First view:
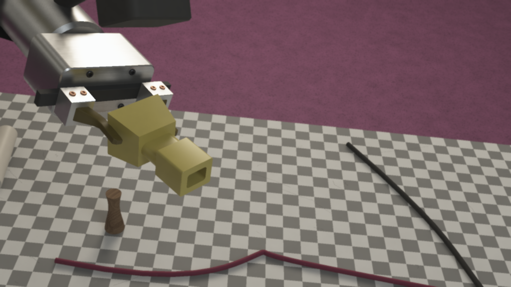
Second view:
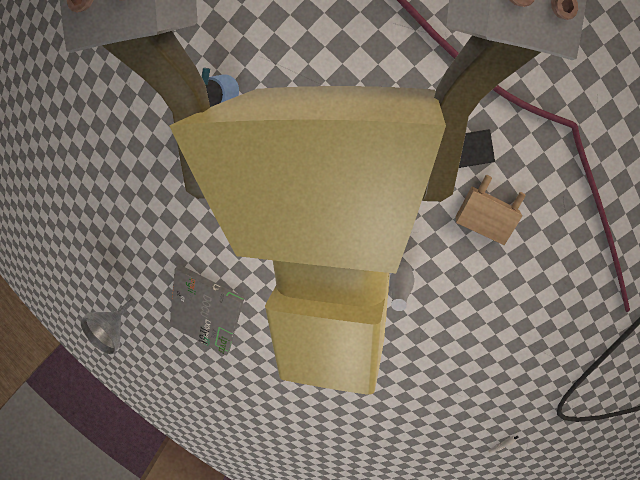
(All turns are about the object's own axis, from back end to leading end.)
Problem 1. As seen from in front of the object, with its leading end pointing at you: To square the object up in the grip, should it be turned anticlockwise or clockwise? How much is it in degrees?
clockwise, 14.3°

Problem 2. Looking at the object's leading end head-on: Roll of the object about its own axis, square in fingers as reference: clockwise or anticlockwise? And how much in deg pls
anticlockwise, 14.3°

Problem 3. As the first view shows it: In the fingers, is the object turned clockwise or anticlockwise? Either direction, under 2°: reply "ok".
anticlockwise

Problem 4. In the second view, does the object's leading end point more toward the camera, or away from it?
away

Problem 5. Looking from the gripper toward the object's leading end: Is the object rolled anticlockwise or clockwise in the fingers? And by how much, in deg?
clockwise, 14.3°
